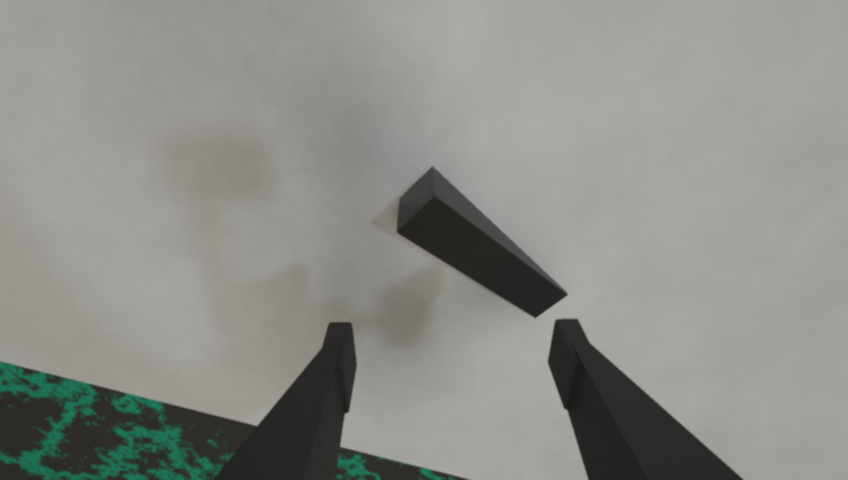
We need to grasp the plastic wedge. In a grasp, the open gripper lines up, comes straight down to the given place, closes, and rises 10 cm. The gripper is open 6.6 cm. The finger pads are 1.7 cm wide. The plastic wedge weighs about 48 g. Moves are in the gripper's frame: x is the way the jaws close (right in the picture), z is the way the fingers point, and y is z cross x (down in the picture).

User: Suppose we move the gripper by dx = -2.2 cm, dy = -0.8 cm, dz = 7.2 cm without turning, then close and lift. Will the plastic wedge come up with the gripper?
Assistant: No

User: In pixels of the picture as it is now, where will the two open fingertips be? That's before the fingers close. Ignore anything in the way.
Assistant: [326, 225] and [465, 223]
